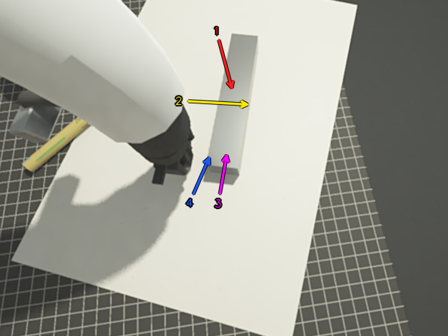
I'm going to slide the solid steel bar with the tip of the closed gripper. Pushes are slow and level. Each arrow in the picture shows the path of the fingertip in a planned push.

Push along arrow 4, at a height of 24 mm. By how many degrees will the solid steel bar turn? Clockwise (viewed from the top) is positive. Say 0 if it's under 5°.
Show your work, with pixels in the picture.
The push goes from [193, 193] to [209, 158].
In the picture, it goes mostly up.
The center of mass is at [235, 100].
The push's line passes through the center of mass.
Pushing up, through the center of mass, slides it with almost no turn.
Answer: 0
